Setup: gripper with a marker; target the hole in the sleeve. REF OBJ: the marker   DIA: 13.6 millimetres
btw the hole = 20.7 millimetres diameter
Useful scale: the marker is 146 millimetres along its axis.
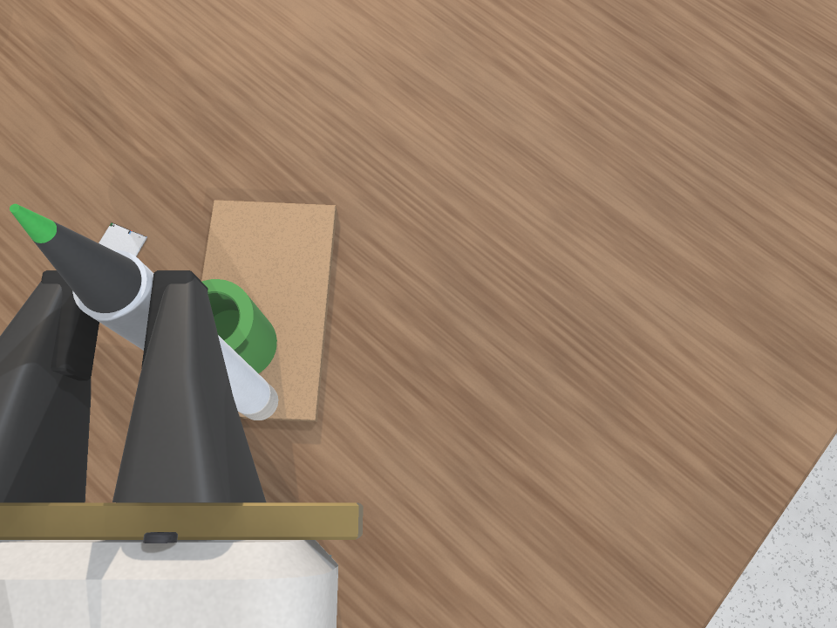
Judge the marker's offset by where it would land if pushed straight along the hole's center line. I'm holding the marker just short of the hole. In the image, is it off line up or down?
down

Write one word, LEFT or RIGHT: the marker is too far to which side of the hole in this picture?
RIGHT

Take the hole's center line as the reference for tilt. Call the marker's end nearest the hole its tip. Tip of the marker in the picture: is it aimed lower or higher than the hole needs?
lower

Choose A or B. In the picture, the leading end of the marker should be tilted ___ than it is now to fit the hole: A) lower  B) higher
B
